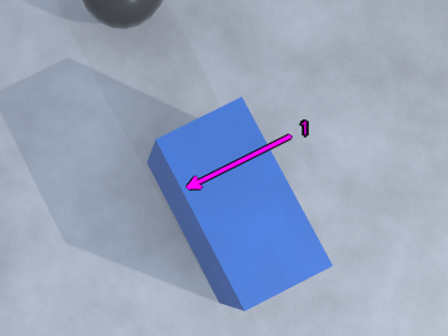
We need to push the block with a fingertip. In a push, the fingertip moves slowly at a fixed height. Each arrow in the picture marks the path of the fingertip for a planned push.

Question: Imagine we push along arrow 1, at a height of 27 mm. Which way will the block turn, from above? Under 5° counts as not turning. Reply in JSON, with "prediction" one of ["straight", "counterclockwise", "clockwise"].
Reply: {"prediction": "counterclockwise"}

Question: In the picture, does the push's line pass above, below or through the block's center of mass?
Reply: Above it

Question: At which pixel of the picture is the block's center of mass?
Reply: (229, 208)

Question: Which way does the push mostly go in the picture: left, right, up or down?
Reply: left

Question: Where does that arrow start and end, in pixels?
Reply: From (289, 136) to (189, 186)
